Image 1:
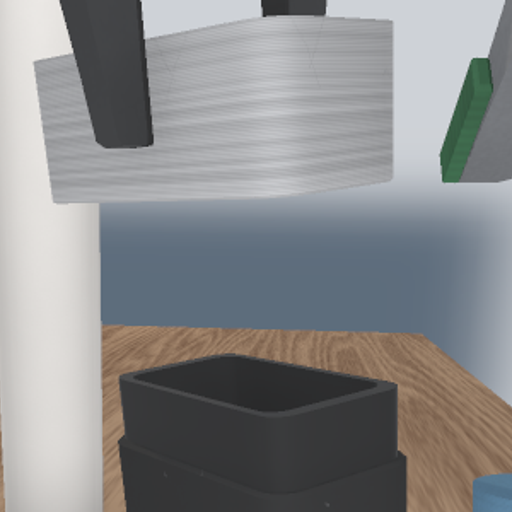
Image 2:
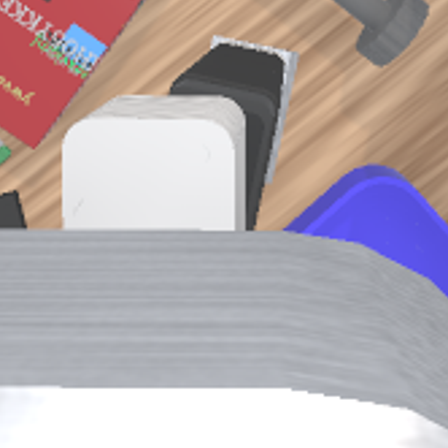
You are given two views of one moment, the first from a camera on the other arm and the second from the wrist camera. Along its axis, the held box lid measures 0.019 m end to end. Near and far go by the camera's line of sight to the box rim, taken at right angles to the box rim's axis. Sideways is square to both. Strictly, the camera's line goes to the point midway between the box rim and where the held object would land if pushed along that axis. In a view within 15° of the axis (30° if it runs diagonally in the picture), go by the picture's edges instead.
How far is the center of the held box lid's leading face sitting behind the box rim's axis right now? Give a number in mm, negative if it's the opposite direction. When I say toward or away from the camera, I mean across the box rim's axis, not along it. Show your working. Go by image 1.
Image 1: leading end at [214, 192], box rim at [247, 380]
Image 2: leading end at [172, 223], box rim at [202, 191]
Let g be the gap along the axis, d the offset away from image 1's camera, and s the offset to the right in image 1
s ≈ -3.0 mm
In image 1 it looks 27.4 mm out along the axis: 0.98 g + 0.21 d = 27.4
In image 2 it looks 7.4 mm out along the axis: 0.32 g - 0.87 d + 0.38 s = 7.4
Solving: g = 27.9 mm, d = 0.4 mm
So: 0.4
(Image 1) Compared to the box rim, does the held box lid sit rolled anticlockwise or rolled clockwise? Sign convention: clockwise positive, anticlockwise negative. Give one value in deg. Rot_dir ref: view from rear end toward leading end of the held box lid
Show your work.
Across its leading end, its midline runs from [107, 195] to [349, 188]
Matched to the box rim, that would run from [131, 192] to [323, 191]
So it's rolled about 12° anticlockwise
So: -12
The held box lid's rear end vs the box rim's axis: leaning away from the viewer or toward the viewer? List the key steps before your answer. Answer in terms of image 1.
If it were straight, the held box lid would be seen about 89° from end-on
It's seen about 87° from end-on
Its rear end leans 89 - 87 = 2° toward the viewer, so its leading end points away from the viewer
So: Toward
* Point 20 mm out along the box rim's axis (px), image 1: [238, 247]
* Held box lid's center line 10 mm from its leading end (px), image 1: [208, 117]
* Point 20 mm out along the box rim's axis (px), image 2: [188, 222]
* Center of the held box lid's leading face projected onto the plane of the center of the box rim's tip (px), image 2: [194, 180]
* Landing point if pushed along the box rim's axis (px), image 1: [228, 381]
